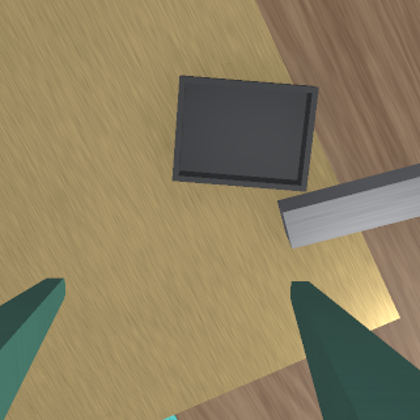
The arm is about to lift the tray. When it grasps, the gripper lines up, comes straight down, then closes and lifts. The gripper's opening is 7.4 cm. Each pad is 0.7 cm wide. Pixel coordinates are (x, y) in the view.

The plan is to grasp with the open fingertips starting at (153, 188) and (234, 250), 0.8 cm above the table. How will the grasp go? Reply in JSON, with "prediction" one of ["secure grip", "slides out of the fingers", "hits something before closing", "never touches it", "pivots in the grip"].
{"prediction": "never touches it"}
